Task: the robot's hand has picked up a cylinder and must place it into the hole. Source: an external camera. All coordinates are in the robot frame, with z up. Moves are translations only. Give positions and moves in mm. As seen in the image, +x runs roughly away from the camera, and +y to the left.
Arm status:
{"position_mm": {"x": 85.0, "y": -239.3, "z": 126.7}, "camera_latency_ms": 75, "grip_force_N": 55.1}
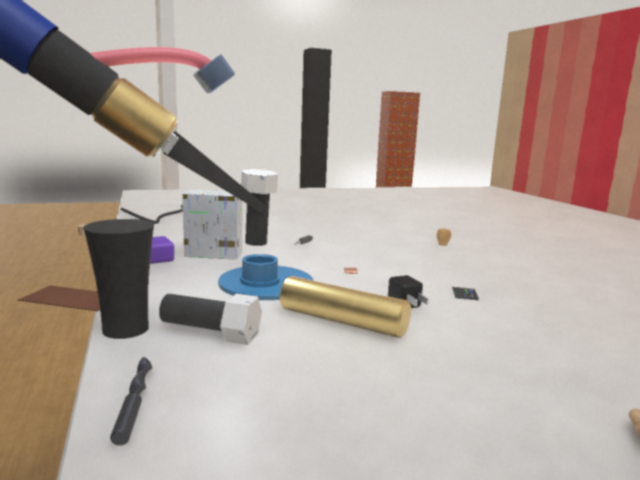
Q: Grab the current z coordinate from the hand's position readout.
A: 126.7 mm
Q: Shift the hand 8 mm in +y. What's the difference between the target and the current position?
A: {"x": 0.0, "y": 8.0, "z": 0.0}
